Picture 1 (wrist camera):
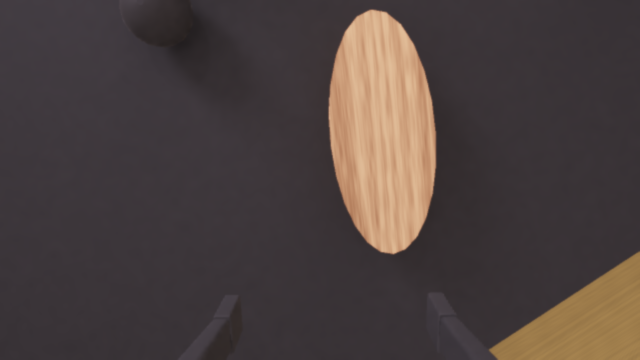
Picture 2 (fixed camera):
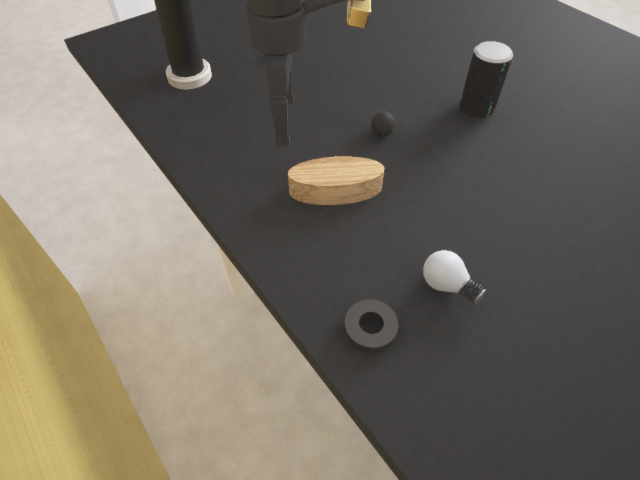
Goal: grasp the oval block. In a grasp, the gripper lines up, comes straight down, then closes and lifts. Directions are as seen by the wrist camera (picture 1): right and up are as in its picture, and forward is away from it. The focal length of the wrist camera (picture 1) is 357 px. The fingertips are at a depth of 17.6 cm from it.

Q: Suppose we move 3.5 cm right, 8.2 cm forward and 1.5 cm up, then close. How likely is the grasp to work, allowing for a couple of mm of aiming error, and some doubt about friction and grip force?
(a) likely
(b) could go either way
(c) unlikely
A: c

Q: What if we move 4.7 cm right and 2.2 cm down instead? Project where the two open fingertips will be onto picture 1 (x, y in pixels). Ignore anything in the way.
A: (336, 356) and (522, 354)

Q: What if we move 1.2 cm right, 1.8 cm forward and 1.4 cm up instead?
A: (270, 274) and (437, 272)

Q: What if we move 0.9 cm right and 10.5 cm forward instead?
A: (282, 263) and (397, 261)

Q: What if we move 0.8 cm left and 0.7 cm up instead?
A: (225, 298) and (409, 296)
